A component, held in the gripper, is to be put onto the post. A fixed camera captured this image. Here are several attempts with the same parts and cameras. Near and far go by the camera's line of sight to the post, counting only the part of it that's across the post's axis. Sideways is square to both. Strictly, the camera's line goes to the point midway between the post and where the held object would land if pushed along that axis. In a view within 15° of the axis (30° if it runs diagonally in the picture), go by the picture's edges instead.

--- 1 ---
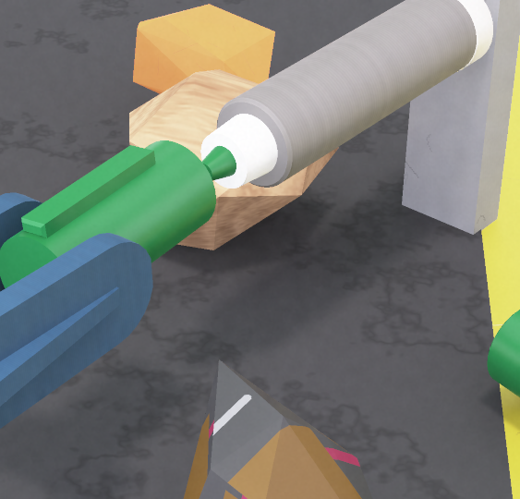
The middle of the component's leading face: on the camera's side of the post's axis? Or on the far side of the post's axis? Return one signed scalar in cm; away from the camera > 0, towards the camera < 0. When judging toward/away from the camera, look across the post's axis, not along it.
0.18
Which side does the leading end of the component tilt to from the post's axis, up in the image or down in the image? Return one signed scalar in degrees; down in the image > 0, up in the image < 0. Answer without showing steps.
-3
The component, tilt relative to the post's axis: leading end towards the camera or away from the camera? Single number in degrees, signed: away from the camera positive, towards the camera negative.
3
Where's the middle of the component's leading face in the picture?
[178, 183]
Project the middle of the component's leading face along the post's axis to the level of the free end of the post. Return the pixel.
[196, 172]

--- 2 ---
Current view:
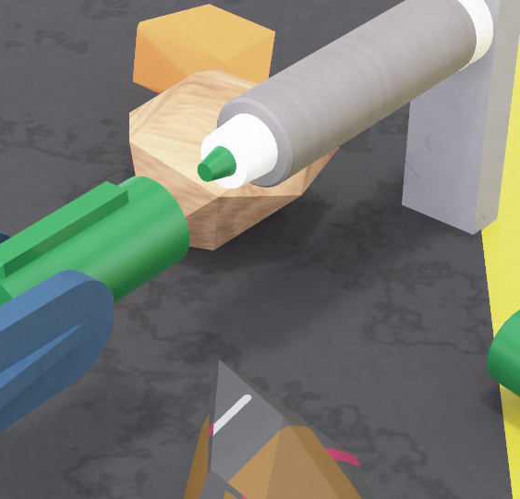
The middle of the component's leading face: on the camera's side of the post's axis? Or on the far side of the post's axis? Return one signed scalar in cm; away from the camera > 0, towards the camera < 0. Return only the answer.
0.50
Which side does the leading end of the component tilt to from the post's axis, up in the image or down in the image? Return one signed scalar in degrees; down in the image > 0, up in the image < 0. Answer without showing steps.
0
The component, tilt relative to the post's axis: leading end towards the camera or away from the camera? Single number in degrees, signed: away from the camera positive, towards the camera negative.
-3
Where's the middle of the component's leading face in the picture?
[155, 218]
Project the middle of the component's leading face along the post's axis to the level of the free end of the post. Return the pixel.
[195, 194]

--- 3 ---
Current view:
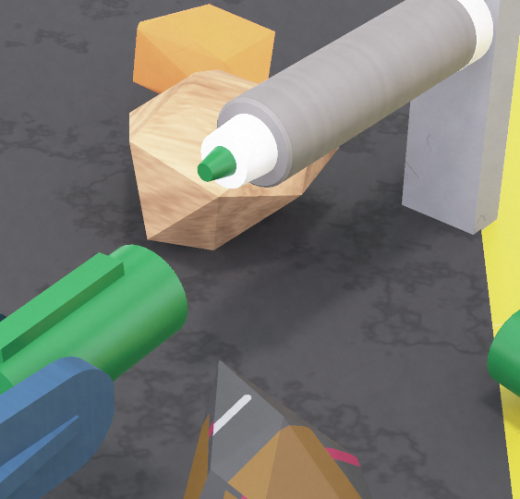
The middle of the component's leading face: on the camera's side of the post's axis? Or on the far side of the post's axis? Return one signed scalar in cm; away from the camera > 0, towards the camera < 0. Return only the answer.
-0.24
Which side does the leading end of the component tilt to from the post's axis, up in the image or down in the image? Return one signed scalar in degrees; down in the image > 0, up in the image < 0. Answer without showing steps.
-3
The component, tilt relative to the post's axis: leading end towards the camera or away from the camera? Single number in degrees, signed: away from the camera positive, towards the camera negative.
1
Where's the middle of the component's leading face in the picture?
[148, 289]
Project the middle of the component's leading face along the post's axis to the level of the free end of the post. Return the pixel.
[248, 224]

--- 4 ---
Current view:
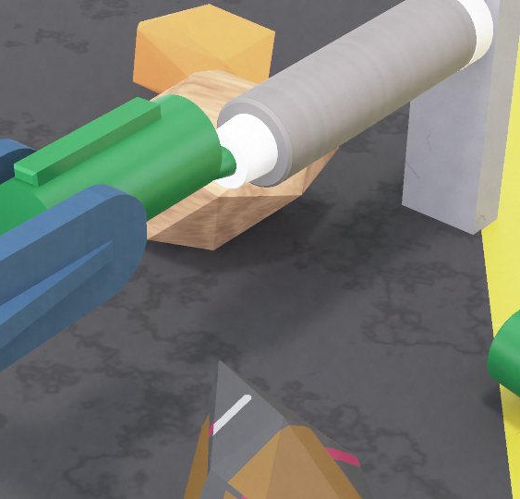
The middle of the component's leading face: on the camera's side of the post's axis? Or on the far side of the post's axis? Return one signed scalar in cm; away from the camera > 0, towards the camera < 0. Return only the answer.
-0.85
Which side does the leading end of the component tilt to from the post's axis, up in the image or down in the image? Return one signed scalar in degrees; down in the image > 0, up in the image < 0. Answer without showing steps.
0
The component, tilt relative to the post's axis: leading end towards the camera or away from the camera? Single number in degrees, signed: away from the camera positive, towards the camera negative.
0
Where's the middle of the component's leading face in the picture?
[184, 140]
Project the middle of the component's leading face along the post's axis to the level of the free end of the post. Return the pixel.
[213, 123]

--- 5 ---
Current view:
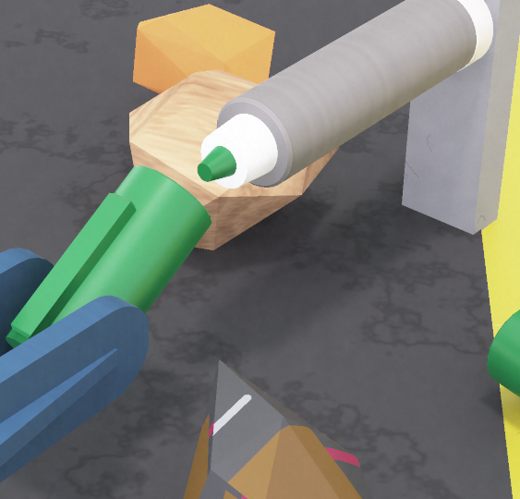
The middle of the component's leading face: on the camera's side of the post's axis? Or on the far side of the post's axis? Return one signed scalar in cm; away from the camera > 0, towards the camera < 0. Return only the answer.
0.22
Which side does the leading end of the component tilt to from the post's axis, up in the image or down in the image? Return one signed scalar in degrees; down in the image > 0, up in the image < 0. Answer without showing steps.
-22
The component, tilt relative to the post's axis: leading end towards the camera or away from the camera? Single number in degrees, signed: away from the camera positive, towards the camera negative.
-23
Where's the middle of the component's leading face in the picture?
[173, 194]
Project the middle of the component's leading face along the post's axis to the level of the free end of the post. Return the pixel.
[198, 179]

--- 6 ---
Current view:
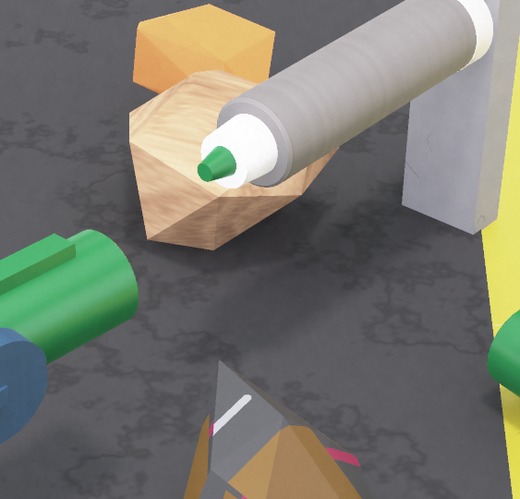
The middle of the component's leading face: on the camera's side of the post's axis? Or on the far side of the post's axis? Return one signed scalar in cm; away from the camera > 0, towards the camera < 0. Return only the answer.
0.37
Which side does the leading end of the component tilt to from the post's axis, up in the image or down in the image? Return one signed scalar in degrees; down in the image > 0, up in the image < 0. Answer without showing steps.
4
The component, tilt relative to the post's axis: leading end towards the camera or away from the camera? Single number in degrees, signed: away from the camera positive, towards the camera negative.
-3
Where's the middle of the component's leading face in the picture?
[105, 275]
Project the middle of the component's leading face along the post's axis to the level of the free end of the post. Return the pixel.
[211, 209]

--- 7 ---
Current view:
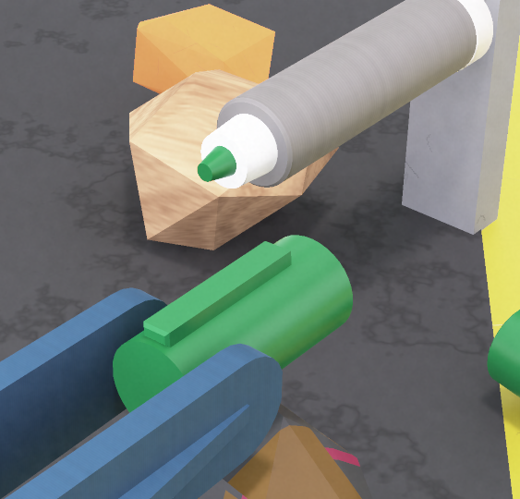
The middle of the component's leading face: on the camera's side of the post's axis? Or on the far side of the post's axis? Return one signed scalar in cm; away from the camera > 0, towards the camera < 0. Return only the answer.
-2.08
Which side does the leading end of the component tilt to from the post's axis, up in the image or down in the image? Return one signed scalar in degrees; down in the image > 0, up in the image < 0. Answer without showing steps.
0
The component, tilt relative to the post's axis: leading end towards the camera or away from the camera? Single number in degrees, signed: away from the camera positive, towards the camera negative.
0
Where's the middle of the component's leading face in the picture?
[311, 281]
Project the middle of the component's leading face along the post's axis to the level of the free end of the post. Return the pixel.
[355, 250]
